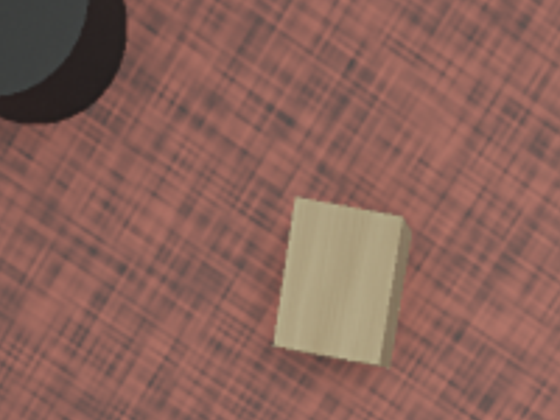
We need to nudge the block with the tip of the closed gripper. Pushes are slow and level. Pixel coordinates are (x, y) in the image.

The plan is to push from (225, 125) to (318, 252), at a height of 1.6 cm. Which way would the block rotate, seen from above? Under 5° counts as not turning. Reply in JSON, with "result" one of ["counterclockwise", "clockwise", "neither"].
{"result": "clockwise"}
